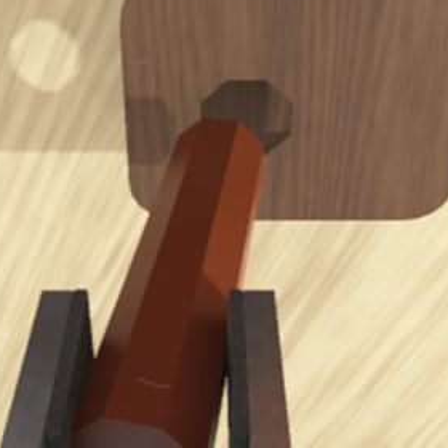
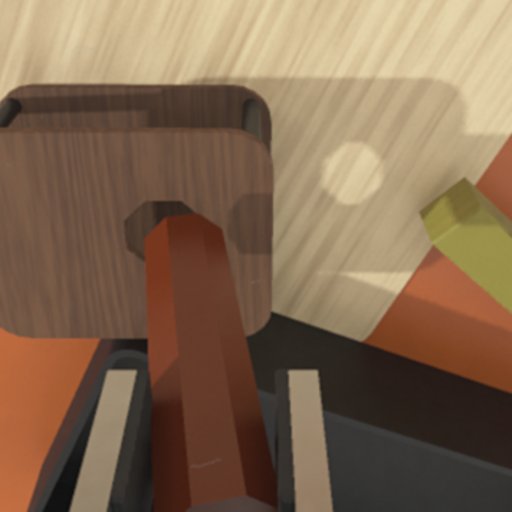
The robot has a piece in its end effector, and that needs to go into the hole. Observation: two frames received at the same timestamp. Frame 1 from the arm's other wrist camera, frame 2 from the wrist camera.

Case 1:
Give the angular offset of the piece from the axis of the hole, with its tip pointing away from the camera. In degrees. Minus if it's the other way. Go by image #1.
2
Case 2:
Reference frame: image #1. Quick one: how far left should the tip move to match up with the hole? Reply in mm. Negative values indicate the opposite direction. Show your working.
Tip at [220, 154], hole at [245, 119]
Gap along the axis ≈ 8.0 mm
Pushed straight in, it lands at [219, 131]
Its miss has a component of 25.8 px left
Scale that way ≈ 4.52 px/mm
Offset = 25.8 / 4.52 = 5.7 mm
Final answer: -5.7
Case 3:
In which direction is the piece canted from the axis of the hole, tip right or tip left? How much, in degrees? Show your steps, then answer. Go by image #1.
Tip at [220, 154]
50 mm back along its center line: [161, 371]
If it were straight, that would be at [226, 382]
The difference has a component of 64.3 px left
At about 6.92 px/mm, that's 64.3 / 6.92 = 9.3 mm
Its tail end leans asin(9.3 / 50) = 11° that way, so its tip points right
Final answer: right, 11°
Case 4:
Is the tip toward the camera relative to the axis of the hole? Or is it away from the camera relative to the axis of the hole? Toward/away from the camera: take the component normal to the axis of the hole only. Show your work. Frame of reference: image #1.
Image #1: tip at [220, 154], hole at [245, 119]
Image #2: tip at [184, 246], hole at [166, 235]
Let g be the gap along the axis, d the offset away from image #1's camera, and s the offset to the right in image #1
s ≈ -5.7 mm
In image #1 it looks 6.8 mm out along the axis: 0.6 g + 0.8 d + 0.03 s = 6.8
In image #2 it looks 1.7 mm out along the axis: 0.63 g - 0.75 d + 0.22 s = 1.7
Solving: g = 8.0 mm, d = 2.7 mm
Final answer: away
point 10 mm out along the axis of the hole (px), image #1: [247, 149]
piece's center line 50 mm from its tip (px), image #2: [209, 448]
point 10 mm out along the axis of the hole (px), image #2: [160, 262]
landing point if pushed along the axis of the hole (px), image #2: [188, 225]
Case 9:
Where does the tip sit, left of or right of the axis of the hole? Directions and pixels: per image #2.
right
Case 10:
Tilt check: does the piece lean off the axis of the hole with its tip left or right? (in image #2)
left
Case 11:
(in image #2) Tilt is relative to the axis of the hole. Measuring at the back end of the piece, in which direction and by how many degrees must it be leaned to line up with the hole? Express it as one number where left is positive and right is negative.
+11°
